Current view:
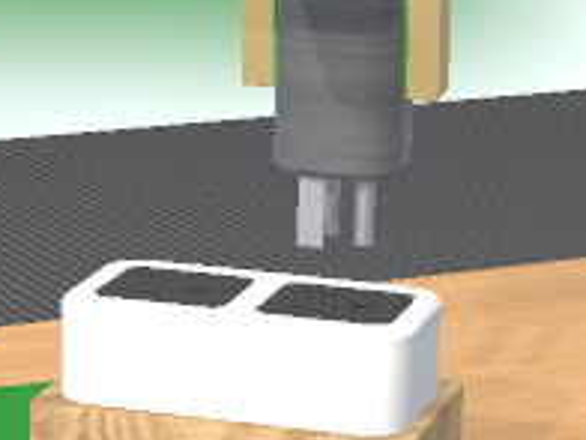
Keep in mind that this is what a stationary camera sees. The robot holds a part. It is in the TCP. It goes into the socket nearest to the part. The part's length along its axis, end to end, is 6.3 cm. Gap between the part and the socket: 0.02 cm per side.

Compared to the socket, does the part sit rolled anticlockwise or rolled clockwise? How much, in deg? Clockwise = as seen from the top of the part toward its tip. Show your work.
Across its tip, its midline runs from (305, 239) to (372, 246)
Matched to the socket, that would run from (305, 239) to (372, 246)
So it's rolled about 0°
Answer: 0 degrees
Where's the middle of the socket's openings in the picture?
(336, 303)
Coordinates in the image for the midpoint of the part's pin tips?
(338, 243)
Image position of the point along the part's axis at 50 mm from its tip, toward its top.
(346, 33)
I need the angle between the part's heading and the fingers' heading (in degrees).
7 degrees
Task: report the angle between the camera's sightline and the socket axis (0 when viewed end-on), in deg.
75 degrees
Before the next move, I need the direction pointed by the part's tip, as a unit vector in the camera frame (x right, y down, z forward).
[-0.02, 0.95, 0.31]
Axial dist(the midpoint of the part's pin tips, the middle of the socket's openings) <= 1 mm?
No
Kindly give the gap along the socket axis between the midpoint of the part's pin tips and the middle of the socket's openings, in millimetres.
14.7 mm
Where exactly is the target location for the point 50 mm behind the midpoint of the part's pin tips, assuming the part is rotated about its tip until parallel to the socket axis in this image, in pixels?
(346, 33)
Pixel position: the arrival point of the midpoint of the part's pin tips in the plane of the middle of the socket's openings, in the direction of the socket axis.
(336, 303)
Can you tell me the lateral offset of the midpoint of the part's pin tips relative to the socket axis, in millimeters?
0.1 mm
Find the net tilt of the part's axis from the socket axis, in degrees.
0 degrees
